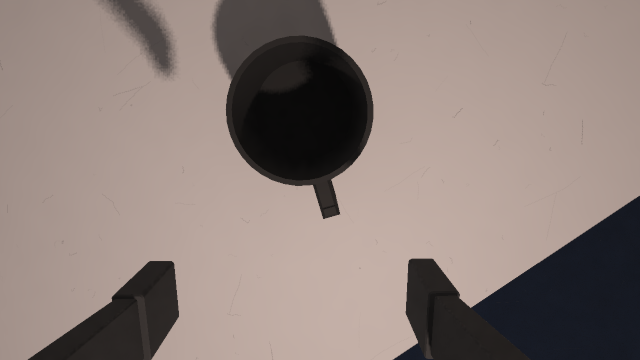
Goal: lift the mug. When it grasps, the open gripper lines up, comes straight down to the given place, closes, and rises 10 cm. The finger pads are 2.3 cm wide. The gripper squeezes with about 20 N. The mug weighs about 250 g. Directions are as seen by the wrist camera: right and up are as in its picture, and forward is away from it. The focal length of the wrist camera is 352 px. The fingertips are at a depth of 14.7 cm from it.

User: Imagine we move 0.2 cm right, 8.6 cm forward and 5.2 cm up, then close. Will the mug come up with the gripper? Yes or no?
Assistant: Yes
